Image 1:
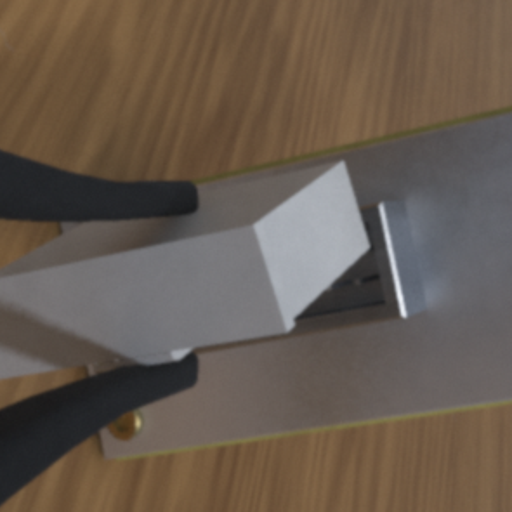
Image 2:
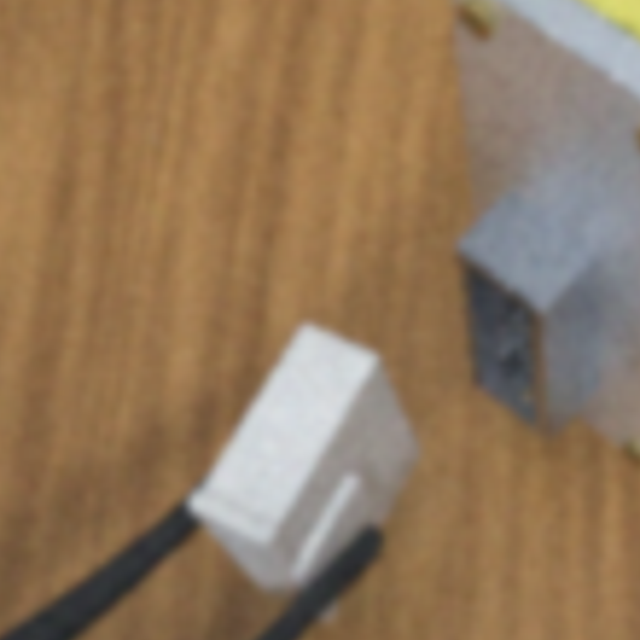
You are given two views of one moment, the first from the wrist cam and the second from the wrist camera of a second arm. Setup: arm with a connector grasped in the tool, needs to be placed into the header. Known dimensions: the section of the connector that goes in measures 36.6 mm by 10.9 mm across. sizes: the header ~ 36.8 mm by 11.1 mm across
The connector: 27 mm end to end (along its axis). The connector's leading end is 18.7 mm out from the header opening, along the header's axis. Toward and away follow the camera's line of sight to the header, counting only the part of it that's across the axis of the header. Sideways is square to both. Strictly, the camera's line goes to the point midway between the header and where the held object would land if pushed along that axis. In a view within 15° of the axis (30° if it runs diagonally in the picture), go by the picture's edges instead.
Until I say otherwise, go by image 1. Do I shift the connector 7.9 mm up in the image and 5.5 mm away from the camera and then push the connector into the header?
Not yet. That move goes the wrong way. Swing the connector's tail end 14 degrees up in the image and 6 degrees towards the camera, pivoting on its leading end. Move the connector 7.9 mm down in the image and 5.5 mm away from the camera. Then slide it straight in.
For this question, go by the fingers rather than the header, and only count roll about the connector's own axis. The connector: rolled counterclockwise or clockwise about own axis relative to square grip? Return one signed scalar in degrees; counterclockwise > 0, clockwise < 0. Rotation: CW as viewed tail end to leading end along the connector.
12
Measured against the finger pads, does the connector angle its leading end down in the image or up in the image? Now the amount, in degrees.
15 degrees up
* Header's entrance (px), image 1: (252, 287)
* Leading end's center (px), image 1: (225, 231)
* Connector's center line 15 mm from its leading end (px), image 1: (168, 270)
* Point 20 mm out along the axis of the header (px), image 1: (192, 301)
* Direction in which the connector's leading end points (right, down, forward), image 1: [0.42, -0.25, 0.87]
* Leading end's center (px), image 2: (367, 390)
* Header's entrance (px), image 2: (503, 350)
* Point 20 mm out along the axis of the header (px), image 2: (405, 448)
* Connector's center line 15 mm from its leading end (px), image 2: (311, 485)
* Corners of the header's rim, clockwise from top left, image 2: (467, 262), (528, 310), (535, 428), (480, 385)
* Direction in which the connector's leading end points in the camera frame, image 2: [0.44, -0.81, 0.38]
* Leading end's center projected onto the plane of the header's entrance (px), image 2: (460, 300)
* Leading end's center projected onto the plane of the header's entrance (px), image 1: (278, 224)
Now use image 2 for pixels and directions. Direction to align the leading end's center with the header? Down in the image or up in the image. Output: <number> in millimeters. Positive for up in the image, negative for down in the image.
-9.3
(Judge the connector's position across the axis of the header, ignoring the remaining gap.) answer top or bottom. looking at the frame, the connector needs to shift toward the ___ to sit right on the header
bottom
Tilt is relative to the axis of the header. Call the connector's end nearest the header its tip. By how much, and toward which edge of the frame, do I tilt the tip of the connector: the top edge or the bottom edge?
15° toward the bottom edge
